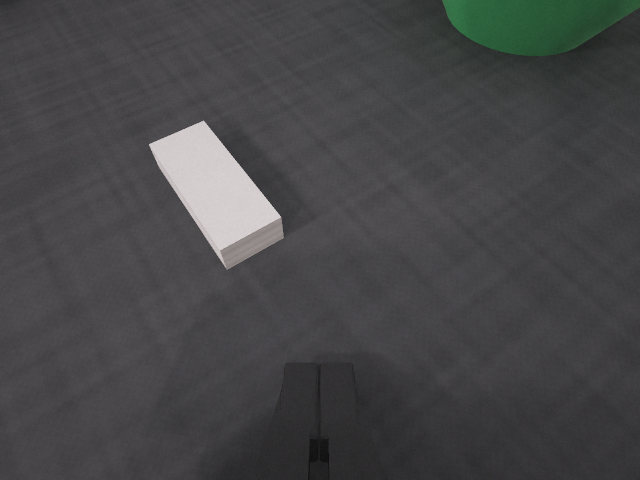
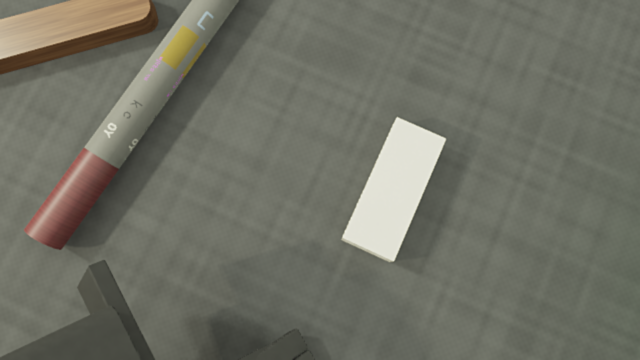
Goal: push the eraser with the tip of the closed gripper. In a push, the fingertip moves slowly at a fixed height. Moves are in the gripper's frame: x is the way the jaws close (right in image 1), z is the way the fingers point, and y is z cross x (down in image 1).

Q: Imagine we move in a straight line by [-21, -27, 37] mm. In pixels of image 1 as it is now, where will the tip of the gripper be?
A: [254, 234]

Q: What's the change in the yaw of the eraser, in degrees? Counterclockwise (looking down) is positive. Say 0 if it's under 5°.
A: 0

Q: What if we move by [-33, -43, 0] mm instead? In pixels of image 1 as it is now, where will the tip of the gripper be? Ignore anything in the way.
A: [182, 224]
